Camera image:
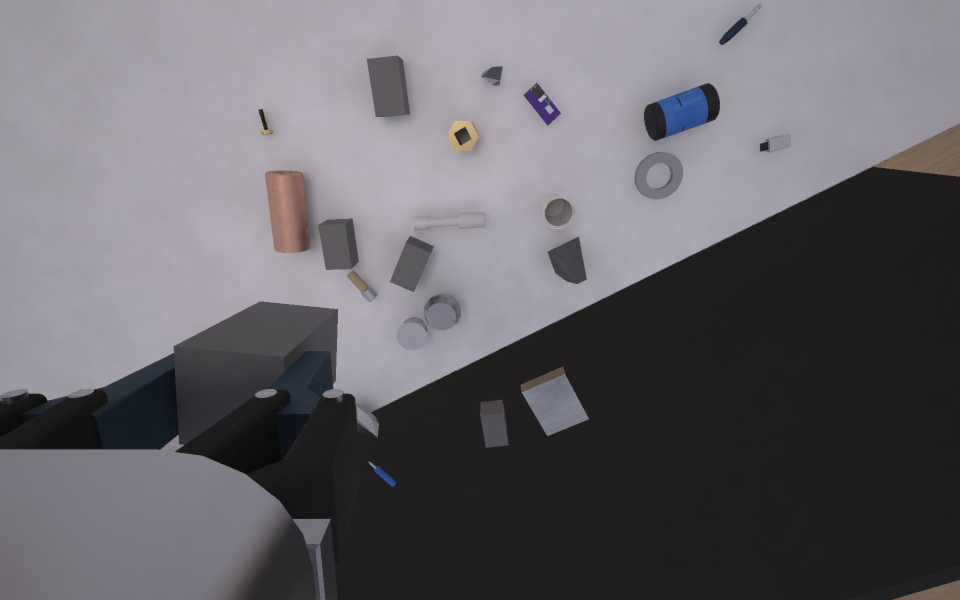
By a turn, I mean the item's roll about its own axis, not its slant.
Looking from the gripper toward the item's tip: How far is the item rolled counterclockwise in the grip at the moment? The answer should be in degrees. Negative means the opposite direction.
-6
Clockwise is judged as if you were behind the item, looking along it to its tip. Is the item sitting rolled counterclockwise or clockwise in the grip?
clockwise
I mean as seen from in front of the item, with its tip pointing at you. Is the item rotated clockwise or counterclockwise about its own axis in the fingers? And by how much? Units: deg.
counterclockwise, 6 deg
